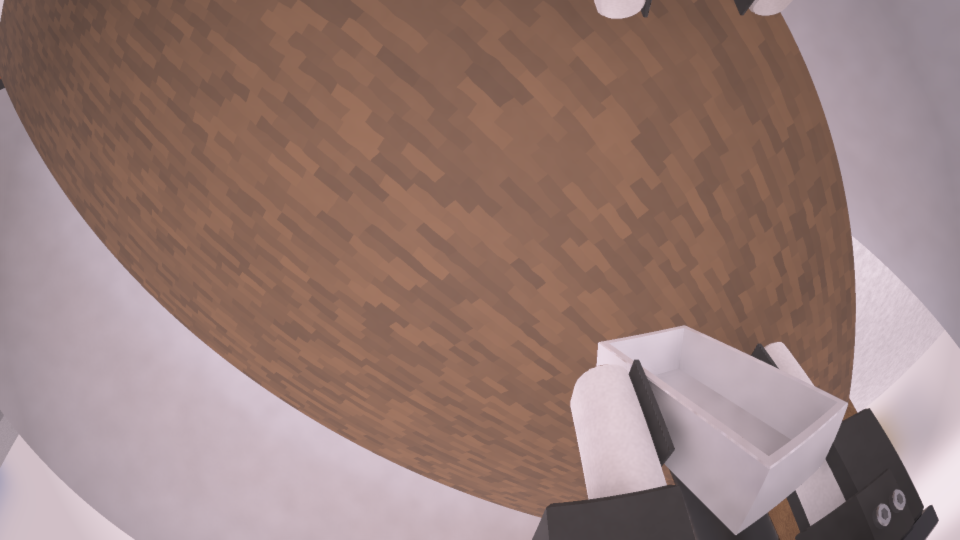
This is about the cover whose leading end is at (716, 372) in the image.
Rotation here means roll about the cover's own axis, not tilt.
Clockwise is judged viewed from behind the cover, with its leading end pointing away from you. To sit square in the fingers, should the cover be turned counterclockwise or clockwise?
Counterclockwise

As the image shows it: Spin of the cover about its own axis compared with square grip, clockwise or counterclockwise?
Counterclockwise

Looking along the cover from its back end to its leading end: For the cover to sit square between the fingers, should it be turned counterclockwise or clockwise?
Counterclockwise
